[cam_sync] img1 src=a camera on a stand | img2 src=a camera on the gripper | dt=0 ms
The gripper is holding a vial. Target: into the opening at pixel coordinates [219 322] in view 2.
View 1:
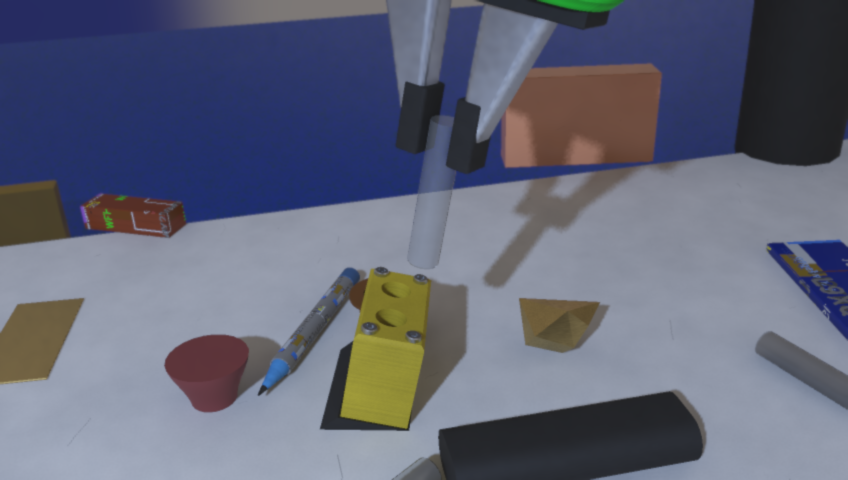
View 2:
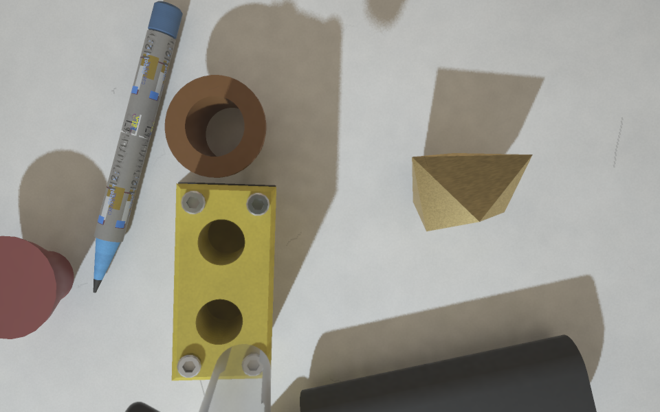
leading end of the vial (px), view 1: (422,262)
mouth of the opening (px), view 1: (391,317)
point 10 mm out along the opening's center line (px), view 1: (395,298)
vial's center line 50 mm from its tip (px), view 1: (442,149)
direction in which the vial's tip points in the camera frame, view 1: [-0.16, 0.89, 0.43]
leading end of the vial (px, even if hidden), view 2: (243,370)
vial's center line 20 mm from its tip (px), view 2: (236,406)
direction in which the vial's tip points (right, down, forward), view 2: [-0.12, 0.00, 0.99]
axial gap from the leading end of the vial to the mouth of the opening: 31.5 mm
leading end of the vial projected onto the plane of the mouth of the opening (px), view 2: (247,331)
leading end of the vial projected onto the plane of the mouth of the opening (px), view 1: (409,324)

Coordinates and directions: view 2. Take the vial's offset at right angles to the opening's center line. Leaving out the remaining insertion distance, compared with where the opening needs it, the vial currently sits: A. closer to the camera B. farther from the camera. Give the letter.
B

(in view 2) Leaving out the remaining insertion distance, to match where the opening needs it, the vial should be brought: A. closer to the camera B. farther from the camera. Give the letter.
A

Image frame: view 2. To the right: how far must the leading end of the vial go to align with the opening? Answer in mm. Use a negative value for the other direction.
-8.7

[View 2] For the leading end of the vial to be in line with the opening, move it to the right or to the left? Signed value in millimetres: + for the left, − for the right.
8.7

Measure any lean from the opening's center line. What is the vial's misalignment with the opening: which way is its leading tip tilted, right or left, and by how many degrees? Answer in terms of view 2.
Right, 1.6 degrees

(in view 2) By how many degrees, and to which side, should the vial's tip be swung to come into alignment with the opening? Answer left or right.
1.6 degrees, left

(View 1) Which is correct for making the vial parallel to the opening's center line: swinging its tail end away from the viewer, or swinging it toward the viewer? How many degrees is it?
toward, 1.5°
